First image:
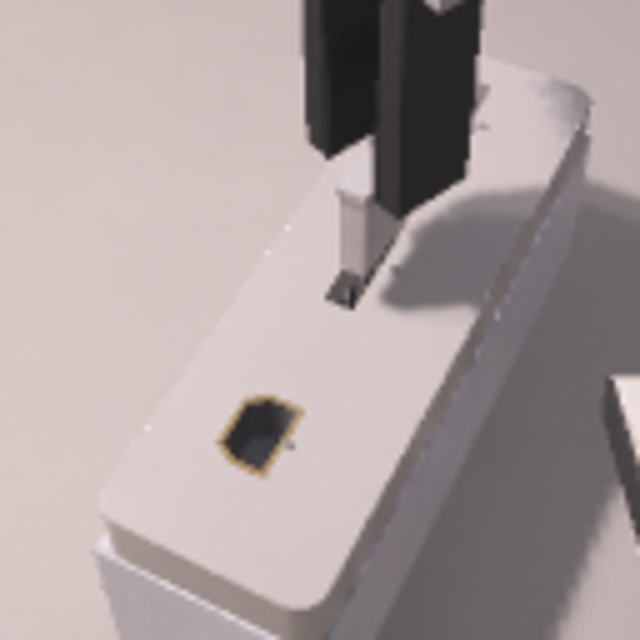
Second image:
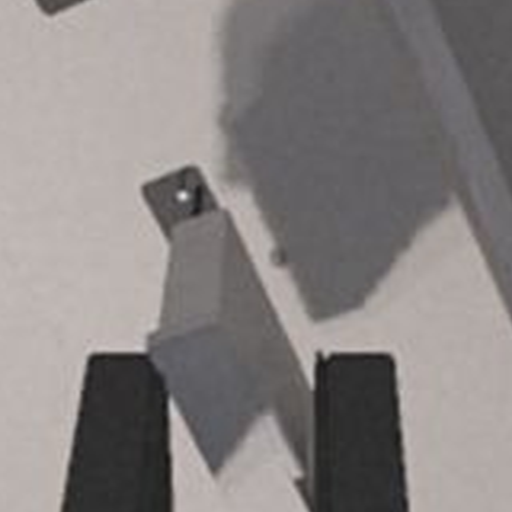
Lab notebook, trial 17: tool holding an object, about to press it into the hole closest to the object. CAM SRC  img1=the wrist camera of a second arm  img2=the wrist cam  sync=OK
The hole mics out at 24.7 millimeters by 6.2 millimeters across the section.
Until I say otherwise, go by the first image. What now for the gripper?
Twist the object 2 deg anticlockwise, as seen from its tail end. Shift the object 2.7 mm to the left and 1.4 mm away from the viewer. Then guide it straight in.

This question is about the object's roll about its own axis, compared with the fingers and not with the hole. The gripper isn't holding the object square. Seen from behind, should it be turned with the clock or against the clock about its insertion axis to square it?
It should be turned with the clock.
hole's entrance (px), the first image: (367, 258)
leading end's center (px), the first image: (382, 229)
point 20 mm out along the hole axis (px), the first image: (369, 187)
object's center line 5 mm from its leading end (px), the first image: (383, 211)
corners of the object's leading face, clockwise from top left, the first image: (399, 182), (425, 193), (365, 279), (338, 268)
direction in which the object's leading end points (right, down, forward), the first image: [0.01, 0.69, 0.72]
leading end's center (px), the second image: (250, 323)
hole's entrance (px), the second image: (223, 279)
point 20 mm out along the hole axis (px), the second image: (216, 392)
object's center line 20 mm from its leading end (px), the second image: (243, 447)
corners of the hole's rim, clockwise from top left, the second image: (136, 186), (196, 161), (303, 367), (247, 388)
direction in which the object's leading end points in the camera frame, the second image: [0.01, -0.55, 0.83]
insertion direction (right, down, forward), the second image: [0.00, -0.56, 0.83]
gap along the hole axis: 10.2 mm
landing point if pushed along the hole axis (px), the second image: (252, 269)
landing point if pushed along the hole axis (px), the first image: (381, 264)

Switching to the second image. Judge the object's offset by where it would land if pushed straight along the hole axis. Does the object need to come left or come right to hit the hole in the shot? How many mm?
Left, 2.8 mm

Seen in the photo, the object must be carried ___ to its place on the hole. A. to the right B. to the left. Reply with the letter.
B
